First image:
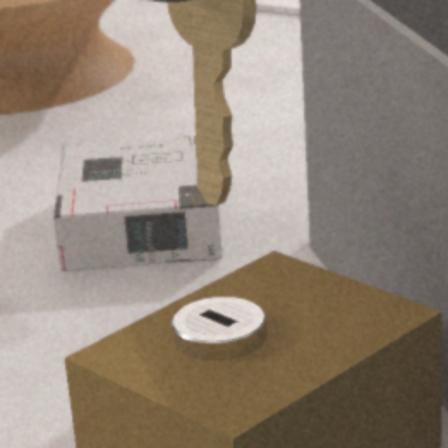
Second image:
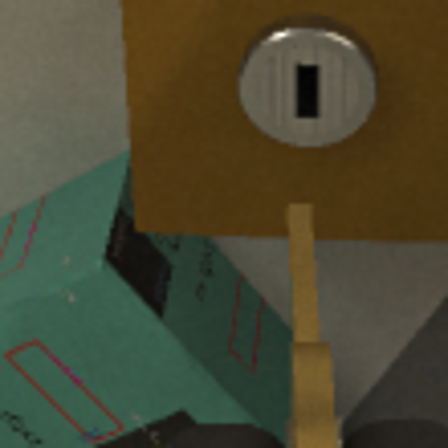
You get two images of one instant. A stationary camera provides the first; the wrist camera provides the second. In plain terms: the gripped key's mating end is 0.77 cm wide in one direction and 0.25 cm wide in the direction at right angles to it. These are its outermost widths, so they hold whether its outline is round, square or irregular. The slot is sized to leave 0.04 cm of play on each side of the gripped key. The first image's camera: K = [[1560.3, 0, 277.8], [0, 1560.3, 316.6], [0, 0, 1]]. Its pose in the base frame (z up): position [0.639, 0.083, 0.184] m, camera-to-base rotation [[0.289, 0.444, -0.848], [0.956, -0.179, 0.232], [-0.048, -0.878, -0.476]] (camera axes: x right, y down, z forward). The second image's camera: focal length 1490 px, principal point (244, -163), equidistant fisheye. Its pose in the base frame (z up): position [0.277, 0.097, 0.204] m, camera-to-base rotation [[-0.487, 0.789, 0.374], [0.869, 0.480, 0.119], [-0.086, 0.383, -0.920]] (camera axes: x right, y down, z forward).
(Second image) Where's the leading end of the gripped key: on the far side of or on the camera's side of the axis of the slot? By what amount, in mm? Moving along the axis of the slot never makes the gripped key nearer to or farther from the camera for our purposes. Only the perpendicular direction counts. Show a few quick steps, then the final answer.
The second image: tip at (298, 215), slot at (307, 91)
The first image: tip at (216, 203), slot at (218, 318)
Let g be the gap along the axis, d the offset away from the second image's camera, and s the offset to the right in the second image
s ≈ 0.4 mm
In the second image it looks 14.9 mm out along the axis: 0.54 g + 0.84 d = 14.9
In the first image it looks 21.9 mm out along the axis: 0.88 g - 0.37 d + 0.3 s = 21.9
Solving: g = 25.4 mm, d = 1.4 mm
Answer: 1.4 mm to the far side
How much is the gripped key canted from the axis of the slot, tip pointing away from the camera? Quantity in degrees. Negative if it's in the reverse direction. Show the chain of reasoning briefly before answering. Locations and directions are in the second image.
If it were straight, the gripped key would be seen about 37° from end-on
It's seen about 35° from end-on
Its rear end leans 37 - 35 = 2° towards the camera, so its tip points away from the camera
Answer: 2
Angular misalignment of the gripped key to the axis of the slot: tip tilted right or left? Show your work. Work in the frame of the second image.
Tip at (298, 215)
30 mm back along its center line: (308, 382)
If it were straight, that would be at (282, 389)
The difference has a component of 25.3 px right
At about 9.81 px/mm, that's 25.3 / 9.81 = 2.6 mm
Its rear end leans asin(2.6 / 30) = 5° that way, so its tip points left
Answer: Left
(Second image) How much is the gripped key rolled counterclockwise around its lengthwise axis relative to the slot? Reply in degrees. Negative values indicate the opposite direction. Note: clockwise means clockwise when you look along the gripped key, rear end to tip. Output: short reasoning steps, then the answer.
Across its tip, its midline runs from (288, 216) to (309, 215)
Matched to the slot, that would run from (288, 216) to (309, 215)
So it's rolled about 0°
Answer: 0
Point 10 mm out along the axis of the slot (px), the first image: (215, 273)
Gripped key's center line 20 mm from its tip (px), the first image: (213, 100)
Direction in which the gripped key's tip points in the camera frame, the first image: [0.01, 0.92, 0.40]
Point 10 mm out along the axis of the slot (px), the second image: (303, 133)
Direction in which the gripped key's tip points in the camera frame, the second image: [0.00, -0.35, 0.94]
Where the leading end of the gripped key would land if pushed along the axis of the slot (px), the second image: (309, 101)
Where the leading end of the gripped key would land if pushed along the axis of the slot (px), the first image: (225, 320)
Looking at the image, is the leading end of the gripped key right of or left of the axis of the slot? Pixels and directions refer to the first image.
Right
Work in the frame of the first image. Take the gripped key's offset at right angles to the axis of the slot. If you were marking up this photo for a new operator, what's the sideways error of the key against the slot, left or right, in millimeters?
Right, 1.2 mm
